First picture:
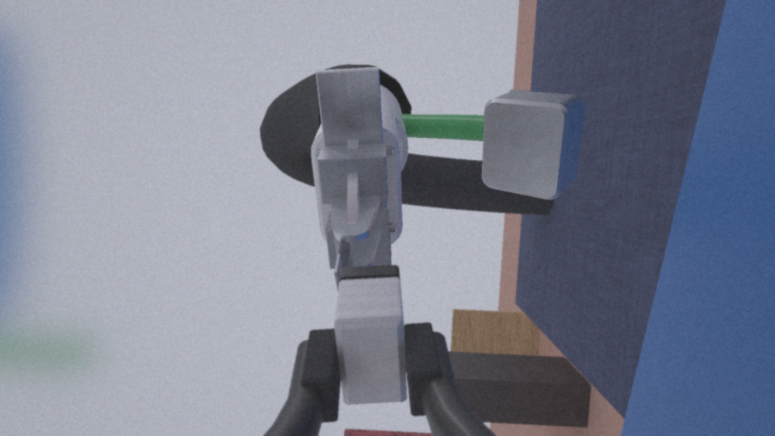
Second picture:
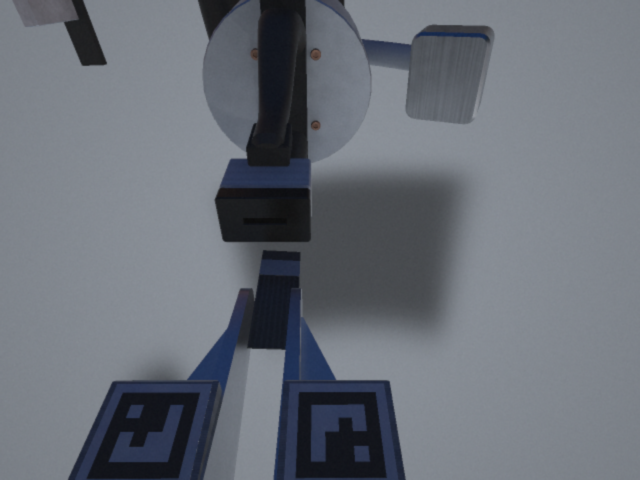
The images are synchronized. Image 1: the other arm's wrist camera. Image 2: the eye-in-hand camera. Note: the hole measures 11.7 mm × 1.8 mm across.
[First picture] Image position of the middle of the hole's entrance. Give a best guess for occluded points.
(372, 305)

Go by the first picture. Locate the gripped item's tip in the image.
(338, 289)

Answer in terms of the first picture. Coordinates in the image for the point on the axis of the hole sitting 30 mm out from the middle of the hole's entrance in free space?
(373, 252)

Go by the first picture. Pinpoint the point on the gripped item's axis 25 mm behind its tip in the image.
(345, 245)

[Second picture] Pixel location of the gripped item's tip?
(281, 252)

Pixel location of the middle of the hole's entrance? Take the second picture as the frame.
(264, 221)

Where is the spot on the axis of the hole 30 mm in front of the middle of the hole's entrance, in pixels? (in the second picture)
(249, 304)

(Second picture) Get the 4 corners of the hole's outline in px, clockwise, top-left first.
(242, 218), (285, 218), (285, 224), (243, 224)

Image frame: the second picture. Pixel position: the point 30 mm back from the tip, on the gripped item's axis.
(273, 337)

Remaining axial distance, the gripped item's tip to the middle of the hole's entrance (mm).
2.2 mm

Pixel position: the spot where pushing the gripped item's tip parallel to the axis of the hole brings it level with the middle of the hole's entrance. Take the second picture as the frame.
(282, 246)

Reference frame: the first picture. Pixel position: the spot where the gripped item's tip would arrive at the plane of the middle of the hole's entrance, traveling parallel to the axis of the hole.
(337, 293)

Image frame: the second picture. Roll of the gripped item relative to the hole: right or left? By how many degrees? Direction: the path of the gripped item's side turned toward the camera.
right, 4 deg

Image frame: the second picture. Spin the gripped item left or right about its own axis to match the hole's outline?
left

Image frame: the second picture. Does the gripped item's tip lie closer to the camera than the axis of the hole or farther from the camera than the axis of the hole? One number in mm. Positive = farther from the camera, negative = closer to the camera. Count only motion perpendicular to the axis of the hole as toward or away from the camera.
8.2

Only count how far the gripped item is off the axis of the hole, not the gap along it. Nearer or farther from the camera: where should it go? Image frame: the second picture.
nearer

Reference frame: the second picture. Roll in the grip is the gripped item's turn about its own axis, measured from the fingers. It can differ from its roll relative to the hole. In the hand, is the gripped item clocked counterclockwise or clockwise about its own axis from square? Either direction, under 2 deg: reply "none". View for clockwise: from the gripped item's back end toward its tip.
clockwise

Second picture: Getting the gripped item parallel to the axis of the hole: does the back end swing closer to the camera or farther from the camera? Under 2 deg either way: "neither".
neither

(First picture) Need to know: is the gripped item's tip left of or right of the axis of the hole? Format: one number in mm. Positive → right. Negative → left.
-9.6

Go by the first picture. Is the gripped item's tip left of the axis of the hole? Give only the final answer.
yes
